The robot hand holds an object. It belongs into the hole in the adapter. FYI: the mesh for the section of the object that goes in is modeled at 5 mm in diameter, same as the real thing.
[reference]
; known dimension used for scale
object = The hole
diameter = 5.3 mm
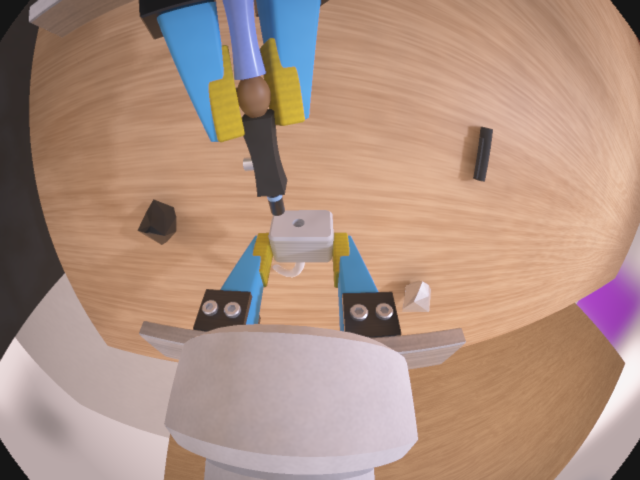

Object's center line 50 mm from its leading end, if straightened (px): (258, 57)
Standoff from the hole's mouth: 17.0 mm
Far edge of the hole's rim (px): (297, 218)
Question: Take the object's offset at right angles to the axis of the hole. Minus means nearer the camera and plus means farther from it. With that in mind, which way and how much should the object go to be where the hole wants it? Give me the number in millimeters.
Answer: +10.5 mm
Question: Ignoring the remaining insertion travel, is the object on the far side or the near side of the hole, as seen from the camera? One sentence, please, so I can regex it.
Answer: It is on the near side.
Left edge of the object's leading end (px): (271, 212)
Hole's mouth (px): (298, 222)
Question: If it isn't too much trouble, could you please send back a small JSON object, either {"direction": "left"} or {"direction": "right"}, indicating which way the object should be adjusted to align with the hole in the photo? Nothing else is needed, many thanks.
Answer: {"direction": "right"}
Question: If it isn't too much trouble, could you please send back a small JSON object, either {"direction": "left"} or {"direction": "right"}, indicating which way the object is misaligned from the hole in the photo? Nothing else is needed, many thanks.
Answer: {"direction": "left"}
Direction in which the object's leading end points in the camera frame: [0.05, 0.64, 0.76]
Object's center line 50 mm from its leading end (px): (247, 59)
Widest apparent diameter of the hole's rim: 12 px
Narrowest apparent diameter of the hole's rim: 8 px
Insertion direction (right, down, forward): [0.00, 0.66, 0.75]
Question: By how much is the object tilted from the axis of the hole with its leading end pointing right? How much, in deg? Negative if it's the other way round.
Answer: 3
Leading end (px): (278, 211)
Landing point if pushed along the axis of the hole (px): (283, 243)
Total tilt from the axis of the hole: 3°
